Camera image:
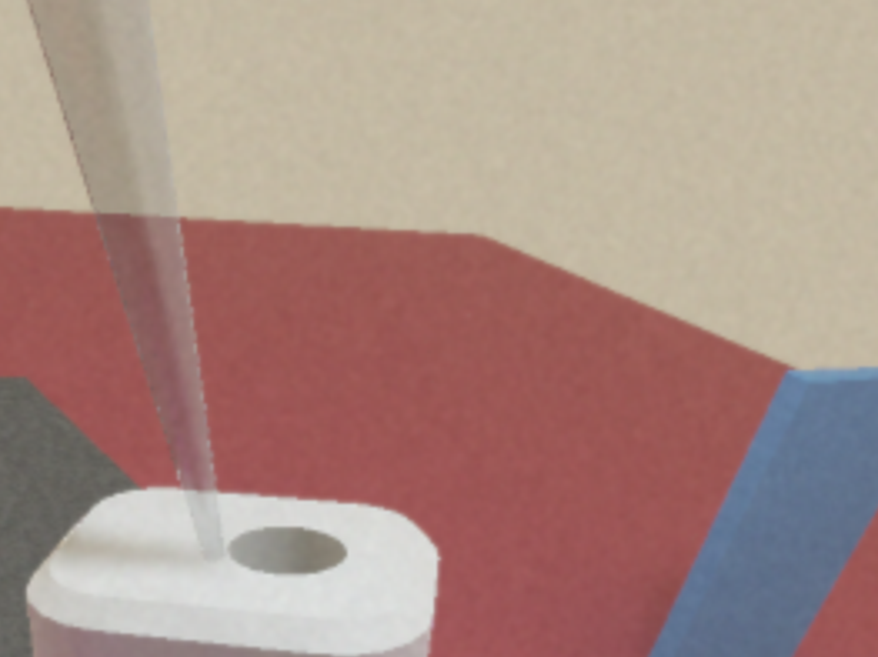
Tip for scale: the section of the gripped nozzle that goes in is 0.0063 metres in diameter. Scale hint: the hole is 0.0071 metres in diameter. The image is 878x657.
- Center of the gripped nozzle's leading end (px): (214, 556)
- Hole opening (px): (287, 549)
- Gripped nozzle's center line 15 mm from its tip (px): (154, 291)
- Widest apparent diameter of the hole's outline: 119 px
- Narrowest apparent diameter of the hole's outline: 49 px
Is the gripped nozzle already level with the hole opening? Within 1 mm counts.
Yes
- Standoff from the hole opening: 0.3 mm
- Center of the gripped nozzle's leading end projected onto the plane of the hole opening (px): (214, 560)
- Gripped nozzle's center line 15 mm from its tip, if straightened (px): (214, 281)
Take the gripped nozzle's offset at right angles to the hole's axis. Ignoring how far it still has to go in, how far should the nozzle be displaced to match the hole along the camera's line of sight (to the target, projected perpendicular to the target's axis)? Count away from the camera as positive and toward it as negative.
+1.7 mm
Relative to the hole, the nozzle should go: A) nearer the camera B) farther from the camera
B
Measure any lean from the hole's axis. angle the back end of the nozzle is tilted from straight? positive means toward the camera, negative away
+4°
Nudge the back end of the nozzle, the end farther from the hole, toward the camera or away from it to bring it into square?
Away from it
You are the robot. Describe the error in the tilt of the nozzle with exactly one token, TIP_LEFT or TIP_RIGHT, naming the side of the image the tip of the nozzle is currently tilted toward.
TIP_RIGHT
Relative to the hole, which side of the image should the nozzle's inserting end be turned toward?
Left
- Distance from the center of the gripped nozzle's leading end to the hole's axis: 4.6 mm
